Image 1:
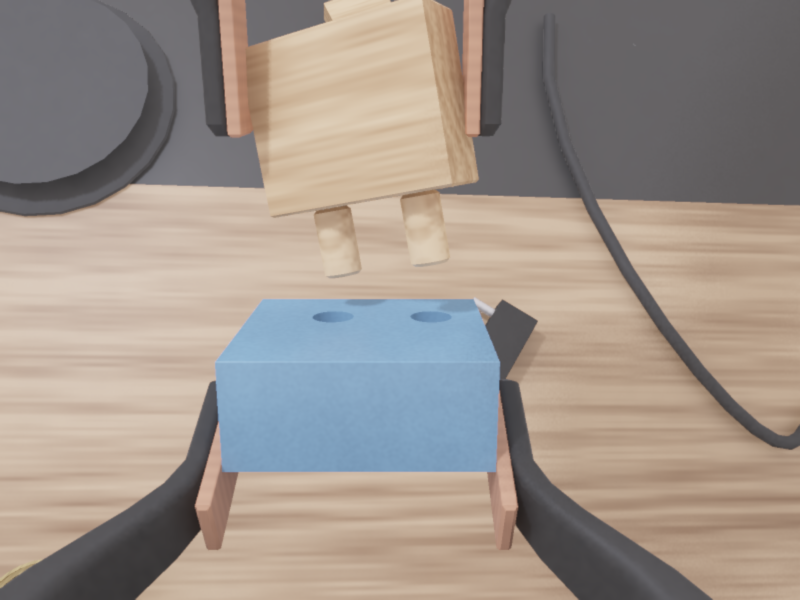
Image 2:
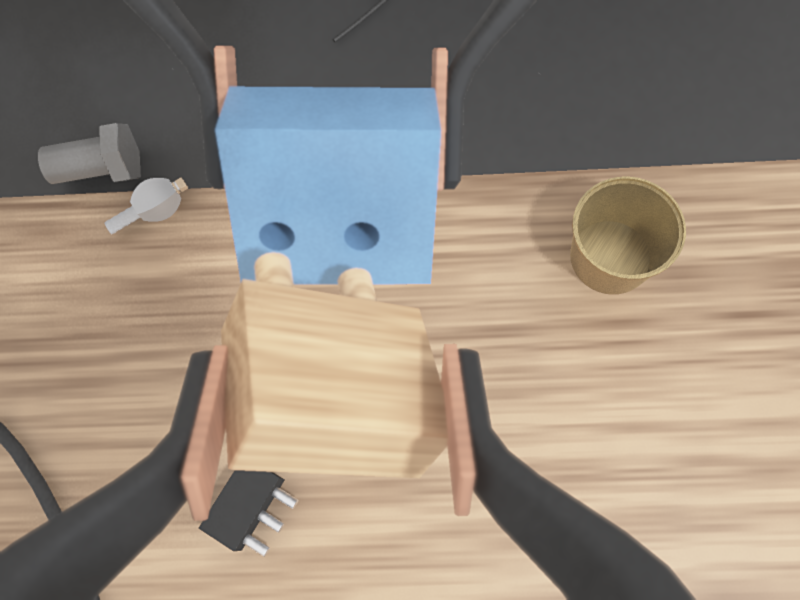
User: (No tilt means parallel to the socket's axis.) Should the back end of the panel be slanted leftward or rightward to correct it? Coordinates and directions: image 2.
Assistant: It should be slanted leftward.
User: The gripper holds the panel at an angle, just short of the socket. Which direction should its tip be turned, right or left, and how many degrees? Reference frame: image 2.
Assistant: Right, 11 degrees
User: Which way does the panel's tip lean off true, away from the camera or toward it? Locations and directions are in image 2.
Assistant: Toward
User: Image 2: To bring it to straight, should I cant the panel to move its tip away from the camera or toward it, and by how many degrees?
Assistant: Tip away from the camera, 5°
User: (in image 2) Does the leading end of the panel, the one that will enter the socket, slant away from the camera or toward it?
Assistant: toward
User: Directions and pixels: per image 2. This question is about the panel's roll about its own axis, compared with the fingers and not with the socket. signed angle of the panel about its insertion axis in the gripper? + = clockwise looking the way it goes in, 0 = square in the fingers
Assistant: +24°
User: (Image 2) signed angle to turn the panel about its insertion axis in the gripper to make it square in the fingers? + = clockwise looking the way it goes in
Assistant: -24°
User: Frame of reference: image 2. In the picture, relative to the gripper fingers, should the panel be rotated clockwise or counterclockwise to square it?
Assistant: It should be rotated counterclockwise.
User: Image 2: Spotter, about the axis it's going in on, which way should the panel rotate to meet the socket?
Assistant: Counterclockwise
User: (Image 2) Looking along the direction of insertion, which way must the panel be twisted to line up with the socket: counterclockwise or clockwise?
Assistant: counterclockwise
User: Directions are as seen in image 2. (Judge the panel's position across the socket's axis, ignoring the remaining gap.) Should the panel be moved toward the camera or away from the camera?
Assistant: toward the camera
